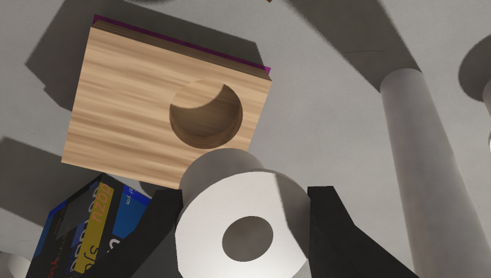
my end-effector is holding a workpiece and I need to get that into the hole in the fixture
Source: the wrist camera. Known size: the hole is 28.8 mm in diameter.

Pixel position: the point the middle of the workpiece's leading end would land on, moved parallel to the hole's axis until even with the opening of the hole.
(215, 133)
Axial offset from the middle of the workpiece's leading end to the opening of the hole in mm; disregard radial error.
47.2 mm
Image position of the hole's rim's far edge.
(211, 148)
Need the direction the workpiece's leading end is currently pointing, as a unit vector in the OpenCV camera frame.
[-0.26, -0.36, 0.89]
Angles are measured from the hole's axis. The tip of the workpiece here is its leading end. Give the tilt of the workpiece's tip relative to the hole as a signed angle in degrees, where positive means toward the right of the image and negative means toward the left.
-8.6°
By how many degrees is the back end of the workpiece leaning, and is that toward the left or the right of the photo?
8.6°, toward the right.
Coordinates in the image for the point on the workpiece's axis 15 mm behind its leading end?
(236, 215)
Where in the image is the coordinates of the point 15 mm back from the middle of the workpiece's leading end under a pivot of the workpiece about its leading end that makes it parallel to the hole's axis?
(228, 216)
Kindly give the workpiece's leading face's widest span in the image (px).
93 px
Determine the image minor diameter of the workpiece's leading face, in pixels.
79 px
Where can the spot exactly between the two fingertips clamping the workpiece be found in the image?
(245, 218)
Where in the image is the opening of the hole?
(206, 115)
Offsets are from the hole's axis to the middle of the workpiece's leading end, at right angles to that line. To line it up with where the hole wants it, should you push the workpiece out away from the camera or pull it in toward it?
Pull in
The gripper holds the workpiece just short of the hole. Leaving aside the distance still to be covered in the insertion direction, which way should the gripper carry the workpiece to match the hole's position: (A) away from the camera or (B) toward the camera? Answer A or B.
B
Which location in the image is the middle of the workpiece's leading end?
(224, 190)
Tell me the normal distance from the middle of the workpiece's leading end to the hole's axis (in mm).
8.4 mm
